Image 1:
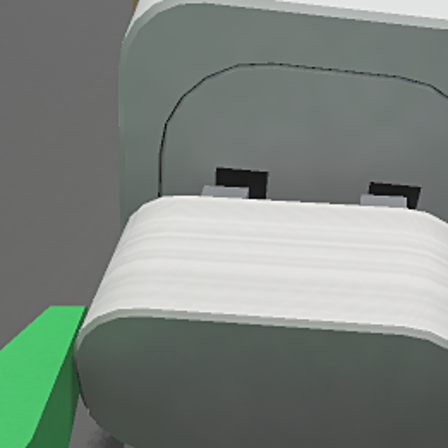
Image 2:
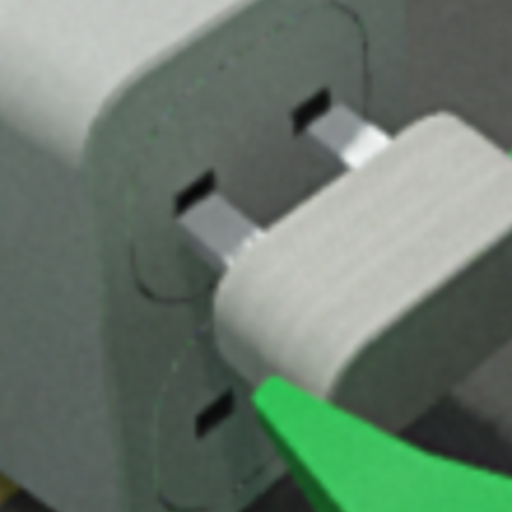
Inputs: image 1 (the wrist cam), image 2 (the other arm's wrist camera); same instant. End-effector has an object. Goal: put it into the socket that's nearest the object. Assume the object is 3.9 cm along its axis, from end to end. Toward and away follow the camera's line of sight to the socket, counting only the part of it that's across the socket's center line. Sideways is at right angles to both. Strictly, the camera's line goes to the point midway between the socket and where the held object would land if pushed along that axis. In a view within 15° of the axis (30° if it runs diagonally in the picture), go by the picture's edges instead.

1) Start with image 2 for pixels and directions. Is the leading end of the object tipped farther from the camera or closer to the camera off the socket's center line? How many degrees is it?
farther, 1.2°
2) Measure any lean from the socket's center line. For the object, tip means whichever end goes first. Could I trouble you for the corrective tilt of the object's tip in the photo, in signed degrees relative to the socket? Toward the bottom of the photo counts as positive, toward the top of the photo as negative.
+6.8°
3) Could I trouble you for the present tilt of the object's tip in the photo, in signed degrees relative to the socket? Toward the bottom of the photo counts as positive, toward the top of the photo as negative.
-6.8°
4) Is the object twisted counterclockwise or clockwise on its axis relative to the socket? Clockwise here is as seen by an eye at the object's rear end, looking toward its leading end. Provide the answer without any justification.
counterclockwise
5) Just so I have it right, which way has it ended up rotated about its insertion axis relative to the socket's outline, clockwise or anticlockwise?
Anticlockwise
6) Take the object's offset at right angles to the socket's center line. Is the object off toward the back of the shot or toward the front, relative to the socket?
Toward the front
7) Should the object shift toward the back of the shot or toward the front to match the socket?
Toward the back
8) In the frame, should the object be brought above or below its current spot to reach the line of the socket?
Above
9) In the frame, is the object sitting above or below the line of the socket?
Below
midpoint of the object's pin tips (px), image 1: (304, 201)
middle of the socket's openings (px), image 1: (317, 193)
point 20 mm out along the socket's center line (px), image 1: (322, 271)
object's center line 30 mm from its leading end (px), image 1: (281, 341)
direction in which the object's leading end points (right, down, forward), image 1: [0.11, -0.66, 0.74]
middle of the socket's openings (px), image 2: (254, 152)
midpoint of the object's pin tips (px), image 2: (260, 168)
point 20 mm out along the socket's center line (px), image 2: (362, 215)
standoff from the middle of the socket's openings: 3.0 mm
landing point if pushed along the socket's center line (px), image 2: (244, 159)
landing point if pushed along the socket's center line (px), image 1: (304, 191)
